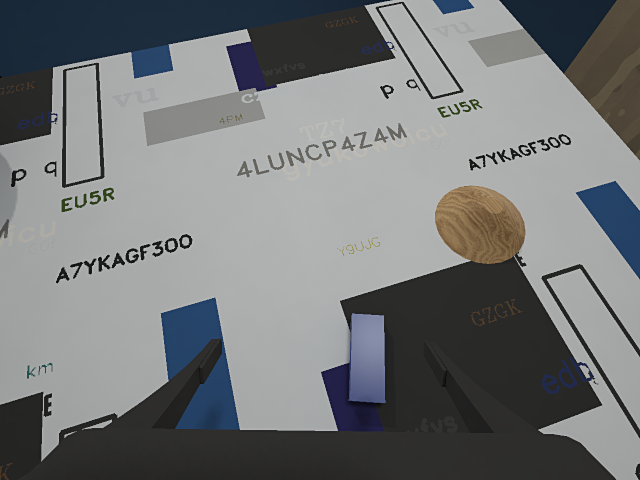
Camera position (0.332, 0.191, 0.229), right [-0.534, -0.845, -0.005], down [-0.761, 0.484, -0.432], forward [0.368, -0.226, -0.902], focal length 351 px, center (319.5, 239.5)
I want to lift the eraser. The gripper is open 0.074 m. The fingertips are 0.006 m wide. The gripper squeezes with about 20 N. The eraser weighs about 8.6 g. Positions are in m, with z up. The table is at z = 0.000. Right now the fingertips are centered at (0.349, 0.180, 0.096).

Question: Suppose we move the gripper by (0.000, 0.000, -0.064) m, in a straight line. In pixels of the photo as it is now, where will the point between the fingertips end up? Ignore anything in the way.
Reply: (322, 365)

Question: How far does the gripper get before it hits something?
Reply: All the way
